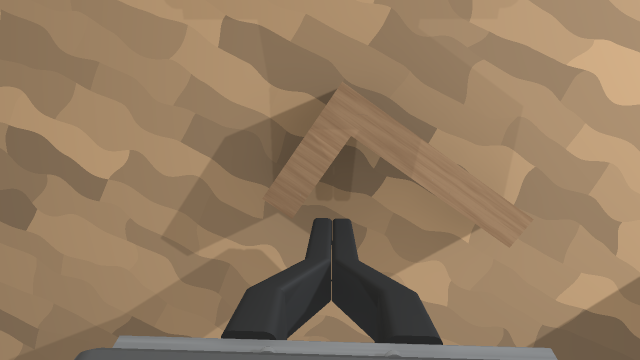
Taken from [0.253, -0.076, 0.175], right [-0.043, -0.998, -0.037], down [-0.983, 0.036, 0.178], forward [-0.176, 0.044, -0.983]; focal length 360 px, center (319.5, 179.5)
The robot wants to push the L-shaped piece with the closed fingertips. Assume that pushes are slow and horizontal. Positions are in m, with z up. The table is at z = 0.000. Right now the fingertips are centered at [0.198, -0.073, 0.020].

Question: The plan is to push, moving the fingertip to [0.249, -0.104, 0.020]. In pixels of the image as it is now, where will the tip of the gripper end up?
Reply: [399, 123]

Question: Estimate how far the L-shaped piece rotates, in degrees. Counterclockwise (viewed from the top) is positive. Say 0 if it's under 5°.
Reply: -20

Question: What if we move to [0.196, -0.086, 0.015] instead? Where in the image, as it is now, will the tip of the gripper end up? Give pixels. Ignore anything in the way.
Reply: [360, 239]

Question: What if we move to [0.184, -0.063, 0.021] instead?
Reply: [310, 271]

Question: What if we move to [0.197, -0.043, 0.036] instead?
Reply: [259, 259]

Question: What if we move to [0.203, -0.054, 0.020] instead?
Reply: [288, 230]
